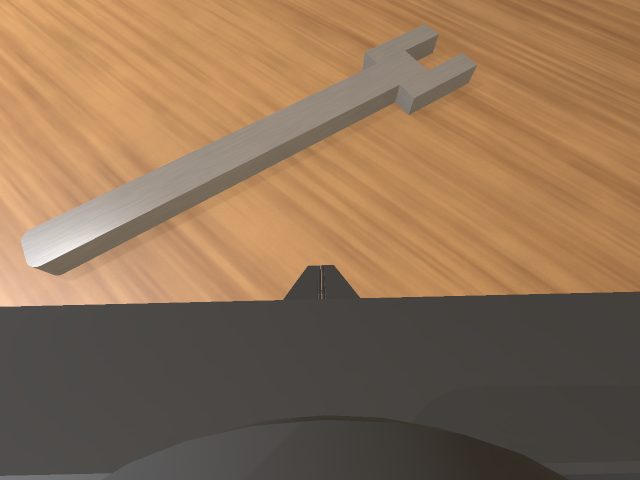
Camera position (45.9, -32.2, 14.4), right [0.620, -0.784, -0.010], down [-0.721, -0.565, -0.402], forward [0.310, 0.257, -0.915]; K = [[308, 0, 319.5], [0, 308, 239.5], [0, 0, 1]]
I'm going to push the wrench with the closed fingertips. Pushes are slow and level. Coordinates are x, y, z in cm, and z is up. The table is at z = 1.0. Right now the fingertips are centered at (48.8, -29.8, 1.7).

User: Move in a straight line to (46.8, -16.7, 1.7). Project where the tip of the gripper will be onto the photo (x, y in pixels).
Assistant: (97, 156)

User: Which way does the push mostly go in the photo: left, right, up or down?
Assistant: left

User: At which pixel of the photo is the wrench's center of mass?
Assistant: (292, 130)

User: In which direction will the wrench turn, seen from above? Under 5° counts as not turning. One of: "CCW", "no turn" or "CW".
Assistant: CW

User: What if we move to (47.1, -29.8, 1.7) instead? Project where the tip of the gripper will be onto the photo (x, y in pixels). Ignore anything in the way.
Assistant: (294, 309)
